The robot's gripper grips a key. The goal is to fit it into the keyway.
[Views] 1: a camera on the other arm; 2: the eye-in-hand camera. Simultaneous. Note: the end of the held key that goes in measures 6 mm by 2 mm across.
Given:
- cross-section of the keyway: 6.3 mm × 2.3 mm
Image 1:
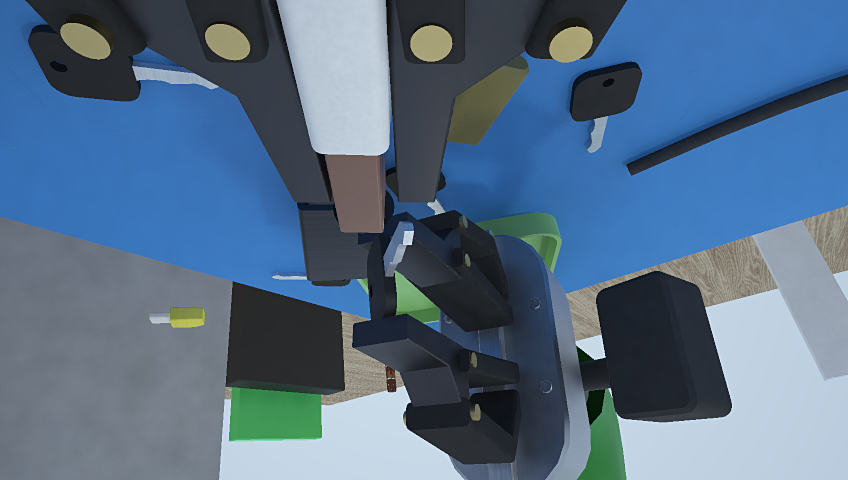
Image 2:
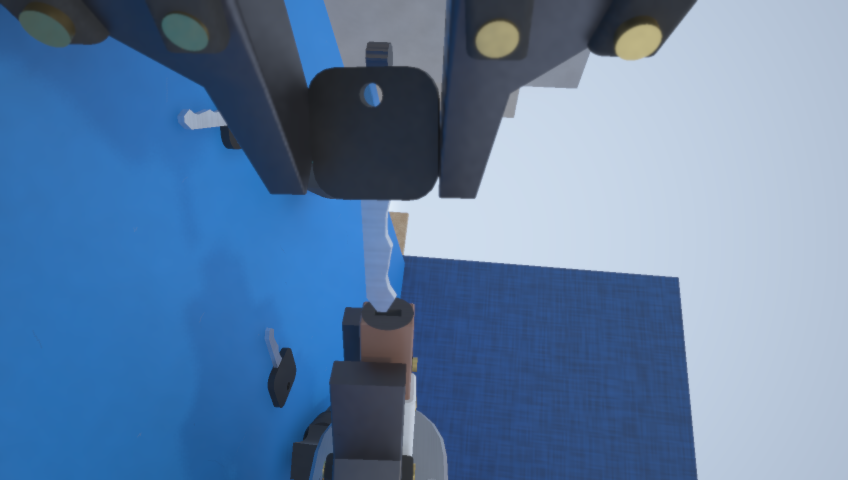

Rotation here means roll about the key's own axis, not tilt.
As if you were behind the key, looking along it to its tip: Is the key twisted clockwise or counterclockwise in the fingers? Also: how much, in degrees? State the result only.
7° clockwise
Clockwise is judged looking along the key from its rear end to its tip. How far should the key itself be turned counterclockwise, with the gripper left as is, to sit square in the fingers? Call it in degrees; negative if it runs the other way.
7
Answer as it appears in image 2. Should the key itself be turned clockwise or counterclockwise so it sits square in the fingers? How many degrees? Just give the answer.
7° counterclockwise
